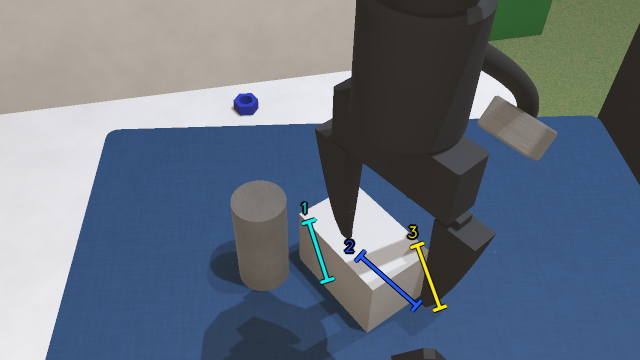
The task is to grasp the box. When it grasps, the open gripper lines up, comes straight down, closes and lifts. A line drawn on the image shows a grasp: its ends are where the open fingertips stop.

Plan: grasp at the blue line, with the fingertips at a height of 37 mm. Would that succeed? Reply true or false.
false

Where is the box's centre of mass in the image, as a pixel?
(360, 255)
